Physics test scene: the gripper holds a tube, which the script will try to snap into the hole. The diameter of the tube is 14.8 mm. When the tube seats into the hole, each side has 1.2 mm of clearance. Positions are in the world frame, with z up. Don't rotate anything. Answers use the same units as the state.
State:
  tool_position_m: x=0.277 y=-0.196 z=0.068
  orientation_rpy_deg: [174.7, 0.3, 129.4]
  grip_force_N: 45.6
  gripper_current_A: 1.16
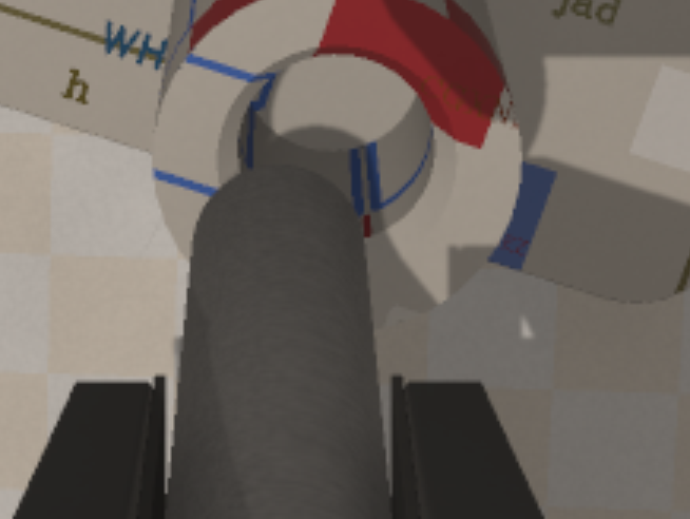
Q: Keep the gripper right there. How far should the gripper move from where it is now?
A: x=0.000 y=0.000 z=0.000
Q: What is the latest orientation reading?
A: [174.7, 0.3, 129.4]
